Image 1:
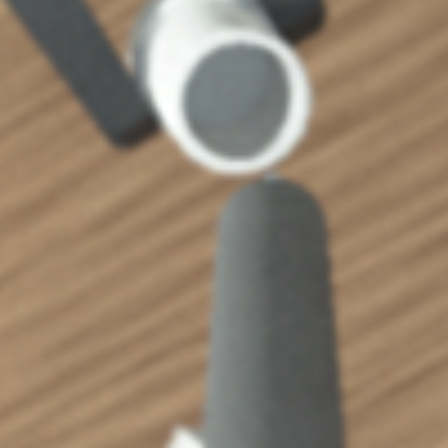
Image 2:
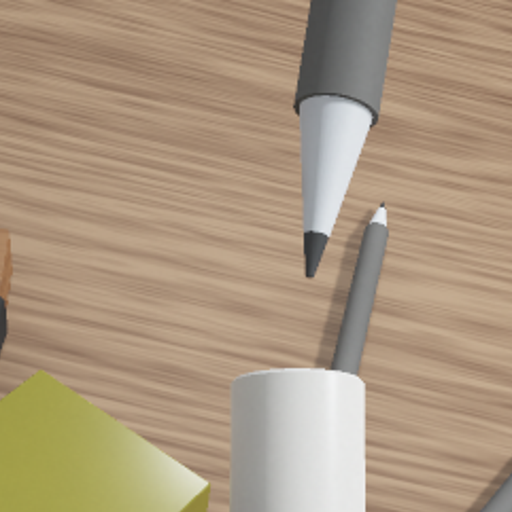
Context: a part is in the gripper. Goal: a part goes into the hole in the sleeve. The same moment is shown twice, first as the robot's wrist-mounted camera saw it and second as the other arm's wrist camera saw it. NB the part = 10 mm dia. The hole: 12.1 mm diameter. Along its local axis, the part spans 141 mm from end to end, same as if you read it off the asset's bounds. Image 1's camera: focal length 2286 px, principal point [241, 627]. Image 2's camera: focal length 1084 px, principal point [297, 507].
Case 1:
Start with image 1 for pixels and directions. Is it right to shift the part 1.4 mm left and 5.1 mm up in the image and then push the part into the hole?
No. Swing the part's rear end 8.0° right and 4.0° up in the image, pivoting on its leading end. Then make that move, and guide it straight in.
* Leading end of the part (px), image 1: [272, 175]
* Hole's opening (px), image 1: [240, 102]
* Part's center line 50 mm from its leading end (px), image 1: [273, 340]
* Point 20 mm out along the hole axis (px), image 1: [268, 135]
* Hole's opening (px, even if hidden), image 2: [297, 381]
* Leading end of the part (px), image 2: [309, 277]
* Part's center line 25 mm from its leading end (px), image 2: [342, 69]
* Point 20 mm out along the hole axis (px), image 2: [297, 203]
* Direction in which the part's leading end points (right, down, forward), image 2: [-0.16, 0.99, -0.07]
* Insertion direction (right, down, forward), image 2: [0.00, 1.00, -0.08]
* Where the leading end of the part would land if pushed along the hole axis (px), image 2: [309, 390]
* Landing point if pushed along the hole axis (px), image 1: [254, 151]
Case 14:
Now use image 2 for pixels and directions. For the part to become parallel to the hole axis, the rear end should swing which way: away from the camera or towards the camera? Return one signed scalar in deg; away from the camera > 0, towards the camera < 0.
0.6
